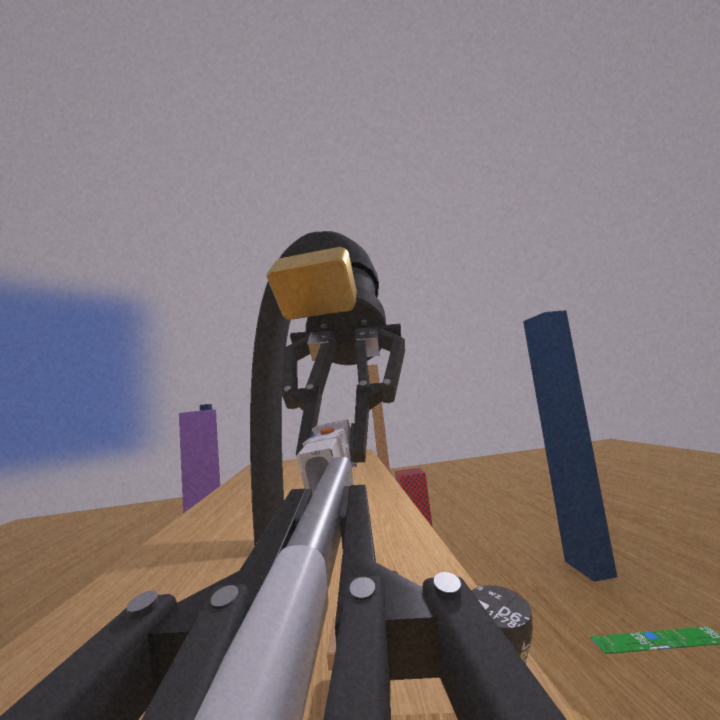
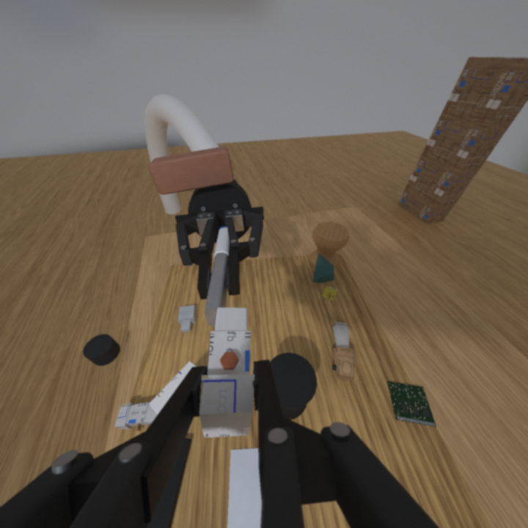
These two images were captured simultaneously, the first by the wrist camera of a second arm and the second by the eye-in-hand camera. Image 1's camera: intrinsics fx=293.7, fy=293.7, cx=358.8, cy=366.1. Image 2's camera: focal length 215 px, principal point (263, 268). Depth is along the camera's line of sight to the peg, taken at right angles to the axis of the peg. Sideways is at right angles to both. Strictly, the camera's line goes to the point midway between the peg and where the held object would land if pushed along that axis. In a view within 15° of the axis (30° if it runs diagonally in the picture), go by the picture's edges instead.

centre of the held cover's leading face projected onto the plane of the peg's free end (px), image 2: (232, 317)
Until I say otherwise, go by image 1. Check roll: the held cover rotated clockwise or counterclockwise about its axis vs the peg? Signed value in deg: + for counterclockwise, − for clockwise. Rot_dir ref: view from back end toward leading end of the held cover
-8
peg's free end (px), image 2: (214, 317)
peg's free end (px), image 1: (340, 475)
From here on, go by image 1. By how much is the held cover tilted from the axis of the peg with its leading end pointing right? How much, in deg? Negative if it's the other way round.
0
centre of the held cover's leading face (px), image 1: (319, 475)
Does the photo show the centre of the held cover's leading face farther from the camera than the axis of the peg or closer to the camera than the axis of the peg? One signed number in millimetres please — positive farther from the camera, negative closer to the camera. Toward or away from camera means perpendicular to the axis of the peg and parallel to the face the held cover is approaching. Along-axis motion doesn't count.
5.7
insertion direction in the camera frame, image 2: [-0.07, -0.60, 0.80]
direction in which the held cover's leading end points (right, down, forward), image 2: [-0.07, -0.60, 0.80]
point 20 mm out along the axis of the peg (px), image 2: (210, 348)
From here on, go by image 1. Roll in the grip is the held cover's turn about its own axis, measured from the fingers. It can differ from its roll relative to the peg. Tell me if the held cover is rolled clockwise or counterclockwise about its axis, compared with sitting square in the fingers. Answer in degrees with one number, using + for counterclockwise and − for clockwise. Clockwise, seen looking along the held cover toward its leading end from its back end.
-8
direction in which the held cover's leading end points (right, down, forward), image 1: [-0.09, 0.05, -0.99]
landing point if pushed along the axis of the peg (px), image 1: (317, 478)
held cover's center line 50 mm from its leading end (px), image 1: (338, 440)
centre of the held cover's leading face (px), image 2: (232, 320)
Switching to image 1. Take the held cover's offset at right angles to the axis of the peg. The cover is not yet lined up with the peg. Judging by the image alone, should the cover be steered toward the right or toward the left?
Toward the right
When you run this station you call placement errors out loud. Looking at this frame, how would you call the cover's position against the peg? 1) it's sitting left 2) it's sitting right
1
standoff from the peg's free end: 2.8 mm
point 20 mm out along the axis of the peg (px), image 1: (347, 458)
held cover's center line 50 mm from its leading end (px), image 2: (226, 425)
